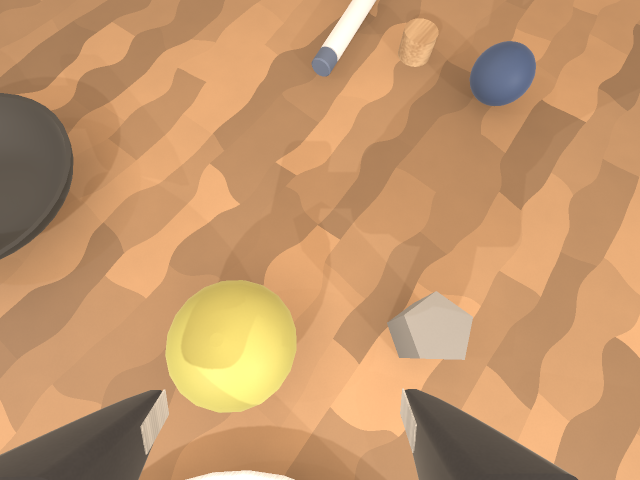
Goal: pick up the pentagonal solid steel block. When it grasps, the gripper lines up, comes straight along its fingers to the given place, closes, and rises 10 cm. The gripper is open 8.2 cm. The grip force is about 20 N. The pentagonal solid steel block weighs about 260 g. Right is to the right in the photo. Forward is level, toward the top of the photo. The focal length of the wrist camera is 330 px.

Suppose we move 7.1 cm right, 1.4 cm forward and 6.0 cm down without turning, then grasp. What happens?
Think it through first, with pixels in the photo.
Open fingertips: [352, 358] and [503, 357]
Their height above the table: 2.1 cm
Way in: clear.
The fingers overlap it by 0.9 cm from their tips.
Width at the pads: 2.3 cm
Once gripped, the pads press on it about 20° from head-on.
Weight: about 260 g
Center of mass: [426, 330]
The pads can hold that.
Answer: It's held firmly, and lifts cleanly.

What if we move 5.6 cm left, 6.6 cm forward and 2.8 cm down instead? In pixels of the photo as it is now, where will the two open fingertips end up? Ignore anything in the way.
[97, 246] and [263, 246]

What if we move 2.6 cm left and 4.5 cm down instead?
[152, 389] and [324, 388]
